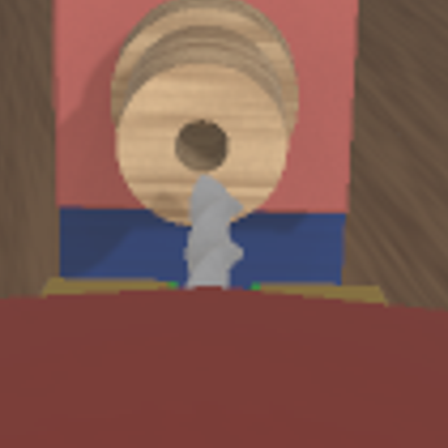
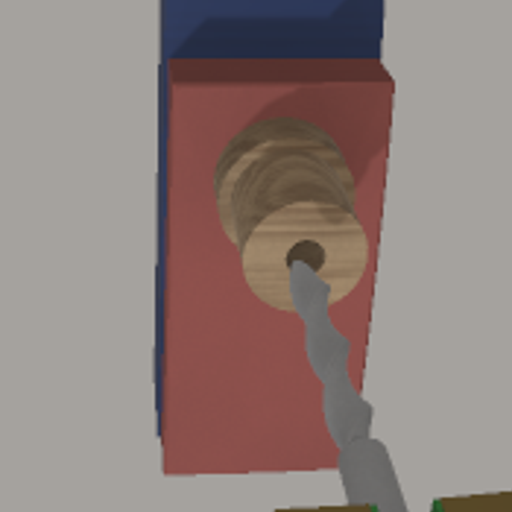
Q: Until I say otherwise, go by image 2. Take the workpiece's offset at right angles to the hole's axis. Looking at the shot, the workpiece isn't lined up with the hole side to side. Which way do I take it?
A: Right

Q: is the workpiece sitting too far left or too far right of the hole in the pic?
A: too far left

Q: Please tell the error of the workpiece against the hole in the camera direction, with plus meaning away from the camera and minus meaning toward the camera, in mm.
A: -3.1 mm

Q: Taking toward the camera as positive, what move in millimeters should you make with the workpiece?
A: -3.1 mm

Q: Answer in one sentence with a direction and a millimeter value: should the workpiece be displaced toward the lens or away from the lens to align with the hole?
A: It should be displaced 3.1 mm away from the lens.
